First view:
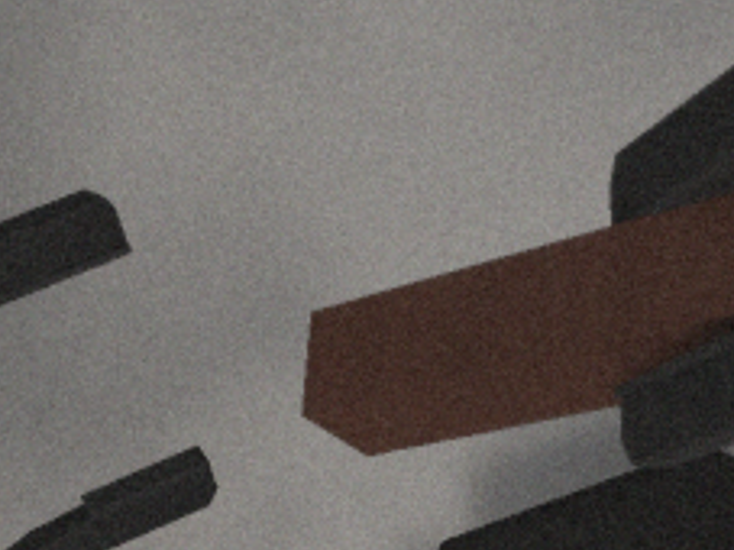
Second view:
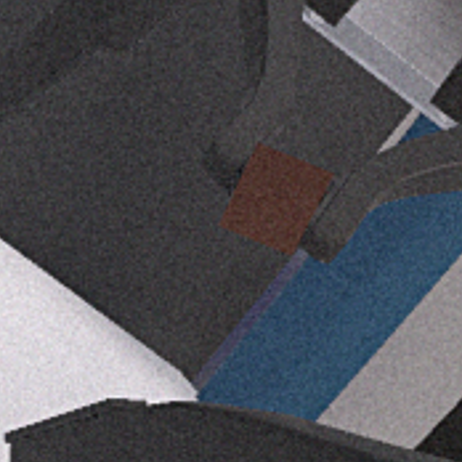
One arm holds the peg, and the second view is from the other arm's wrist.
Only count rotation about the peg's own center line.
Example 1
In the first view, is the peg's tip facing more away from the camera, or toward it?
away
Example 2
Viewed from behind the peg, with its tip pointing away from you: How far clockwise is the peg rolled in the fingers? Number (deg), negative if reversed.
13.6
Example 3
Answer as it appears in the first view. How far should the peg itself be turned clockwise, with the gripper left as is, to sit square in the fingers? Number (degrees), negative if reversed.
-13.6
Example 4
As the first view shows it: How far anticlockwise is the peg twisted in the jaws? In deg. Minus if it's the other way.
-13.6
